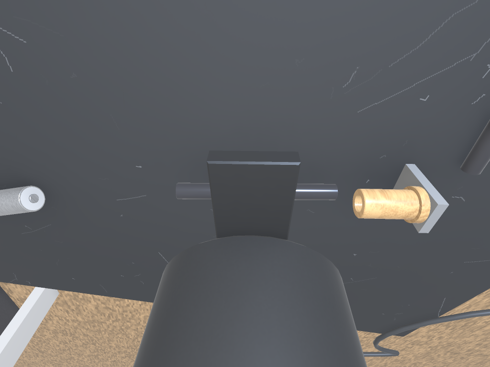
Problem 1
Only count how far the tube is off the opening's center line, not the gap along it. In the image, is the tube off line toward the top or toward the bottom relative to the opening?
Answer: Toward the top

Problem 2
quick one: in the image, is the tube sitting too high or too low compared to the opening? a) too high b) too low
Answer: a

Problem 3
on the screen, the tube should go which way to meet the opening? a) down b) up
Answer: a

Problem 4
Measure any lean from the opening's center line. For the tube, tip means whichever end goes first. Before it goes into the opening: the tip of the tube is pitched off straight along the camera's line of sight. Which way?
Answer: Away from the lens

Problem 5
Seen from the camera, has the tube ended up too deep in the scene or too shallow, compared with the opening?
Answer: Too deep

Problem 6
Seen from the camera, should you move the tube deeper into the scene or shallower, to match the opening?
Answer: Shallower
